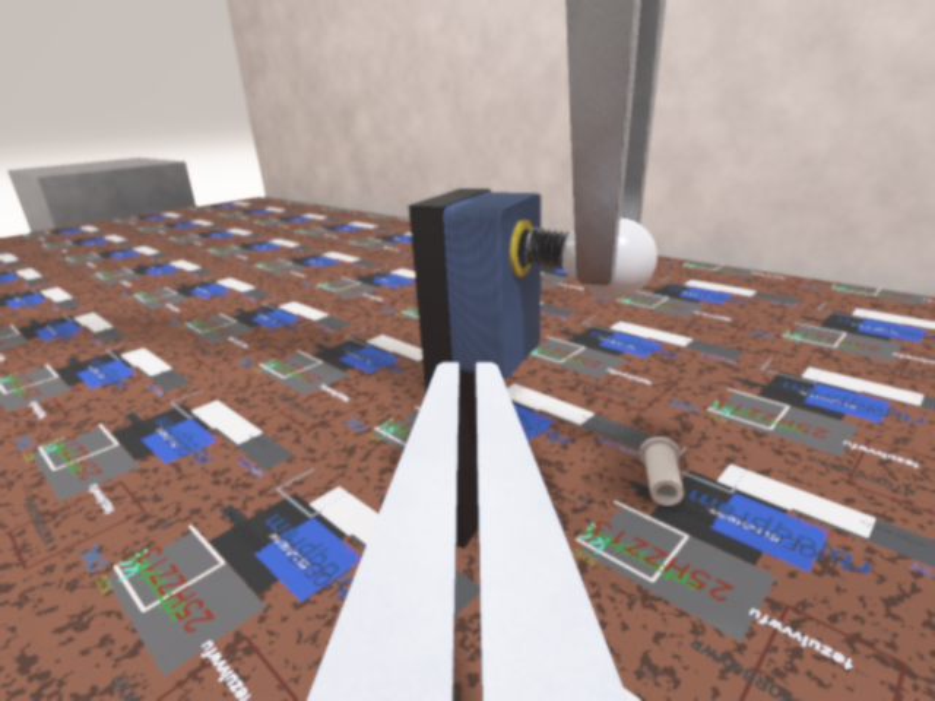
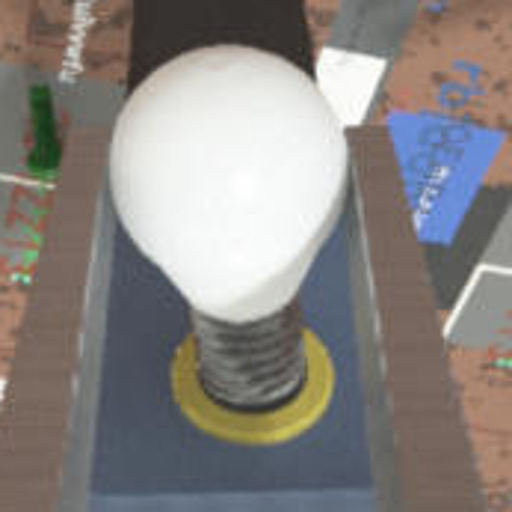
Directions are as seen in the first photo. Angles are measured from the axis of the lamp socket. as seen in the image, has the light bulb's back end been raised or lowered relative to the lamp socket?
it's been lowered.
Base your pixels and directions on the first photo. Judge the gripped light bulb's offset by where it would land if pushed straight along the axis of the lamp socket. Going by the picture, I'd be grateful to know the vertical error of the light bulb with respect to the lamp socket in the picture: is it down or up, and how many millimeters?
Up, 1.2 mm
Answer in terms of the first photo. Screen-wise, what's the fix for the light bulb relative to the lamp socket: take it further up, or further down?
Take it further down on the screen.
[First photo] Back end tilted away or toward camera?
away
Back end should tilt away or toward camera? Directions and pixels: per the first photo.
toward
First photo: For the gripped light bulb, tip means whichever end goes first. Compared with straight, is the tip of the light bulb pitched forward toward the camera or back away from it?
The tip is pitched forward toward the camera.
